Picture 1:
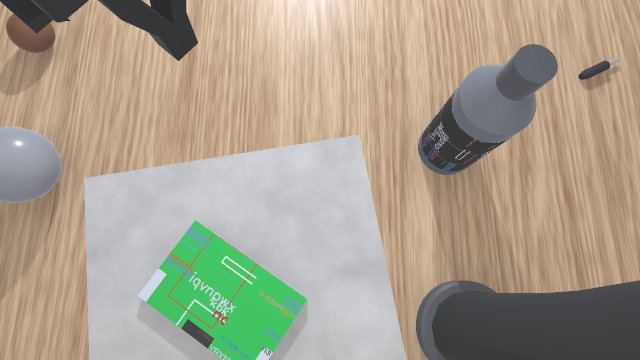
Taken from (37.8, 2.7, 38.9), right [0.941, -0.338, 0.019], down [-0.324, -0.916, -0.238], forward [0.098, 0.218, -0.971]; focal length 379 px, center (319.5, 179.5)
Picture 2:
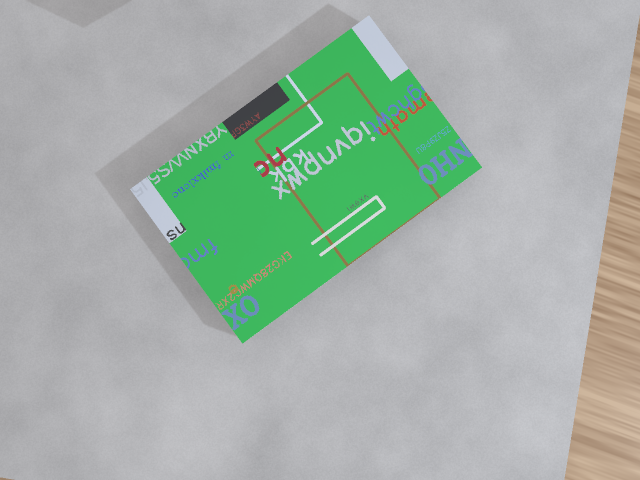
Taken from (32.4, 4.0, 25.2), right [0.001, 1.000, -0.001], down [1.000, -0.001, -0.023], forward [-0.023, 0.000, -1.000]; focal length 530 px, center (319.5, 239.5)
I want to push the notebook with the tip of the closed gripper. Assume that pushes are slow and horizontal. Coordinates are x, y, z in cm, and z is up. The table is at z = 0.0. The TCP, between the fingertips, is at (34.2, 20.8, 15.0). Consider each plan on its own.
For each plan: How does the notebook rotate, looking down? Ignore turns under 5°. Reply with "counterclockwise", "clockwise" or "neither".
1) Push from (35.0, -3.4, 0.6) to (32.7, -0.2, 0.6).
neither
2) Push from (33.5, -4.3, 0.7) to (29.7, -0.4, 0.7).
clockwise
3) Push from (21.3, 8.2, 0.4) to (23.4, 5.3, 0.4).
counterclockwise
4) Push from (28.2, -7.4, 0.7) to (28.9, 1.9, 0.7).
counterclockwise
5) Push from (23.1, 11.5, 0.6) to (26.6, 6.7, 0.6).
neither
